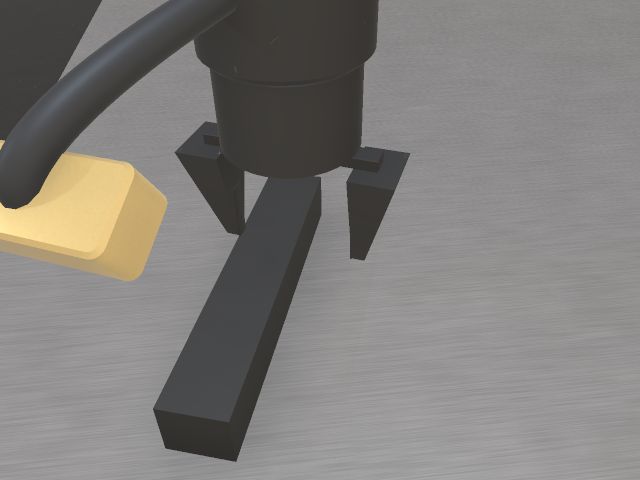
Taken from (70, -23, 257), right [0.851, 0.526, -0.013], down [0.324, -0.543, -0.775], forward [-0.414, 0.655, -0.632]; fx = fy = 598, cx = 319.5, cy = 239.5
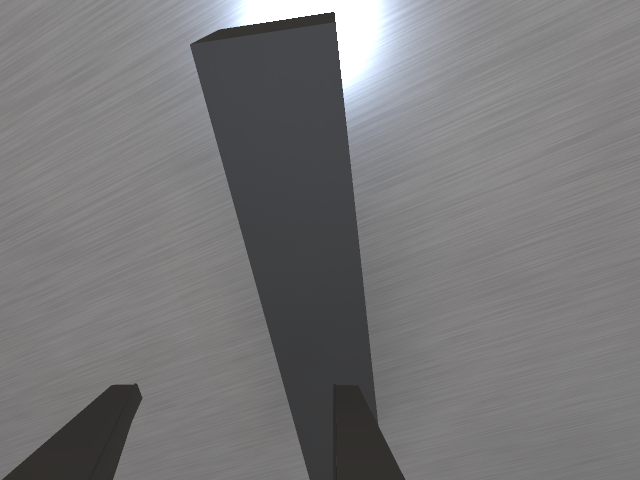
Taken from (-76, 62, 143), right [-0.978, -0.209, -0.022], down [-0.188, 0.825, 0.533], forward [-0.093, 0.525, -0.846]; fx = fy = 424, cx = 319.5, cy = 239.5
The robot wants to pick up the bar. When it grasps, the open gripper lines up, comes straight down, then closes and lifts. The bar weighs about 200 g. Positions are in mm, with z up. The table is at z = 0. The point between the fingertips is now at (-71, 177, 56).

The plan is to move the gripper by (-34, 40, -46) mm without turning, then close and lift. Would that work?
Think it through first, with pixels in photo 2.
Open fingertips: (253, 373) and (384, 373)
Their height above the table: 10 mm
Way in: clear.
The fingers overlap it by 22 mm from their tips.
Width at the pads: 35 mm
Once gripped, the pads press on it head-on.
Weight: about 200 g
Center of mass: (319, 304), 48 mm horizontally from the middle of where it's gripped
The pads can hold that.
Answer: Yes

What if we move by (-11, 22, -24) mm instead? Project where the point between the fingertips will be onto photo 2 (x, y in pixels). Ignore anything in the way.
(270, 378)

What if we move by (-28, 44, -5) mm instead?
(298, 464)

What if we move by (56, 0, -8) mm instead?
(65, 342)

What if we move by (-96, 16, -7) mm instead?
(493, 442)

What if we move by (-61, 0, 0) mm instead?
(420, 419)

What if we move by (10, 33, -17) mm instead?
(209, 403)

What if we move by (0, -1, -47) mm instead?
(257, 293)

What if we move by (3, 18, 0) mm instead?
(221, 422)
